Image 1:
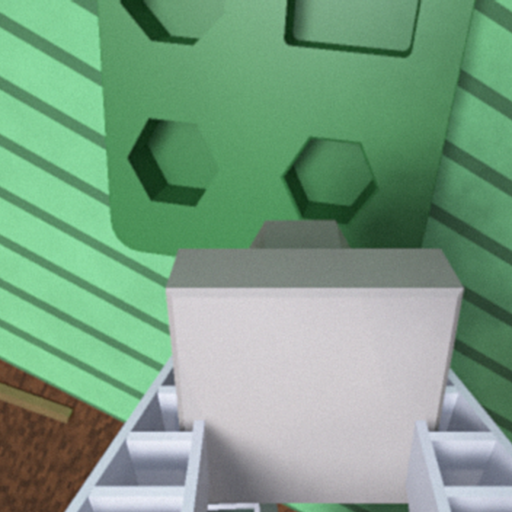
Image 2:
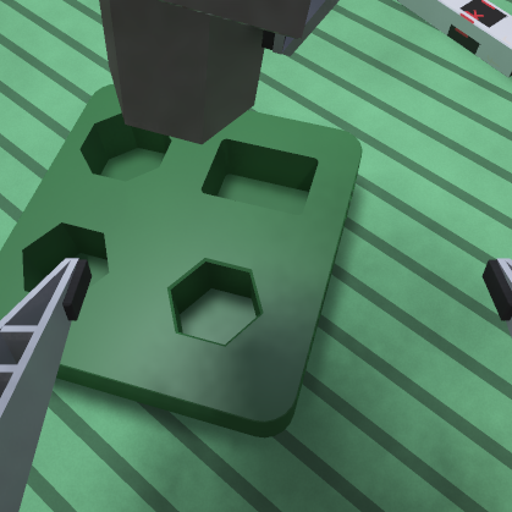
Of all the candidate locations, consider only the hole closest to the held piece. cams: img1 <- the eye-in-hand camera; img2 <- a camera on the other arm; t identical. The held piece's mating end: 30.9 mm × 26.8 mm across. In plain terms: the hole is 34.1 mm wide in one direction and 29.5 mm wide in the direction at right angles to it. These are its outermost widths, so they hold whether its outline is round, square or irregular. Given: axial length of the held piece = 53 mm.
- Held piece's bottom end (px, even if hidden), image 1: (298, 273)
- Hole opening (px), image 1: (329, 183)
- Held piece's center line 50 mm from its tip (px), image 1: (309, 400)
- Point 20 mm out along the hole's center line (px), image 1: (324, 200)
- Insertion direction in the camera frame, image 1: [0.16, -0.51, 0.85]
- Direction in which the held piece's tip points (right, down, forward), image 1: [0.00, -0.53, 0.85]
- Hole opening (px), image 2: (214, 300)
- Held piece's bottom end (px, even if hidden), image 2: (181, 90)
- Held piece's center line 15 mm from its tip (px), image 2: (182, 29)
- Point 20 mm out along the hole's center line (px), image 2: (209, 273)
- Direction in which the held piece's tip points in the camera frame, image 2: [-0.14, 0.40, 0.90]
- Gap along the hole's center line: 91.1 mm
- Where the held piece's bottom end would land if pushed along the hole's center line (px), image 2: (218, 288)
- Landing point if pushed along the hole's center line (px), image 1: (330, 169)
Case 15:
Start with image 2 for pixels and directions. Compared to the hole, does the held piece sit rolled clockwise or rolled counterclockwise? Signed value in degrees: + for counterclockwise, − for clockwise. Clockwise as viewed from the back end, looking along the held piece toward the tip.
4.5
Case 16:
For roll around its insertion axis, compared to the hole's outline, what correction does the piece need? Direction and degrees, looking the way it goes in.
Clockwise 4.5°
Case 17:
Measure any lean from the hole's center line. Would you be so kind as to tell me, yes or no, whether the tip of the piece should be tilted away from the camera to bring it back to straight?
No
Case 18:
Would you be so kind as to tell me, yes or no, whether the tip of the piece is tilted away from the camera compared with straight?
Yes
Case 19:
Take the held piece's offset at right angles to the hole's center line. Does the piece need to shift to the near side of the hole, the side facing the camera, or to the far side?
near
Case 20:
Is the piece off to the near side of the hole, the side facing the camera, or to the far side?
far
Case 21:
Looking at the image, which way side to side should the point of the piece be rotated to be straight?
Right
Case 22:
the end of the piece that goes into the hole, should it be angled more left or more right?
right
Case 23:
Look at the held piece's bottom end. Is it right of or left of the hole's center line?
Right
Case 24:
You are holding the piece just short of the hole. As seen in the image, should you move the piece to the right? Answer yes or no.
No
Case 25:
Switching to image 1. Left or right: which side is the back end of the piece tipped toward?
Right
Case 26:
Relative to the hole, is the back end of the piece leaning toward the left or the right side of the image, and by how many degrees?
Toward the right side, 9.1 degrees
